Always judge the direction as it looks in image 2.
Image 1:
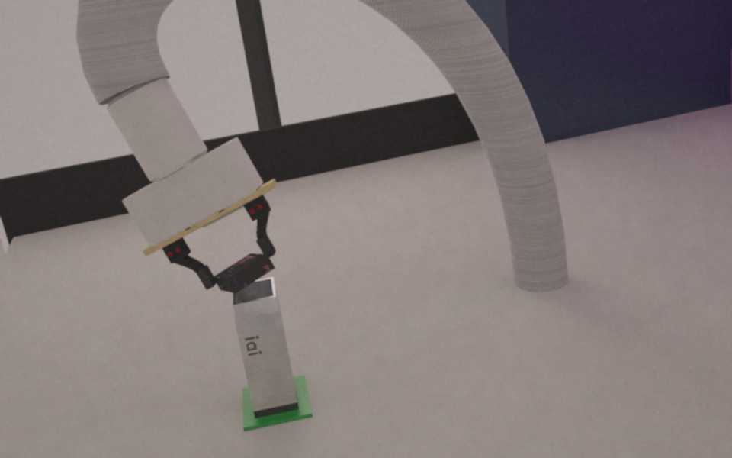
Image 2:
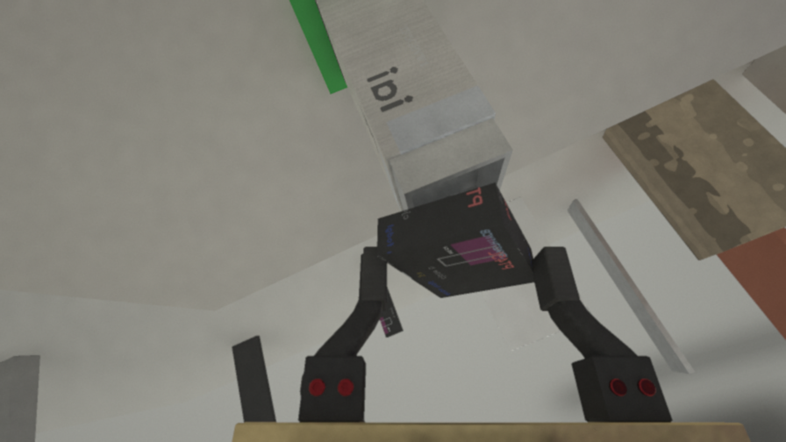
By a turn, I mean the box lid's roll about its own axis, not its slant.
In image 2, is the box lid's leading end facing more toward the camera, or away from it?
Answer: away

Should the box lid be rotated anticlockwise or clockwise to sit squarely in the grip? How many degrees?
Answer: 30° clockwise
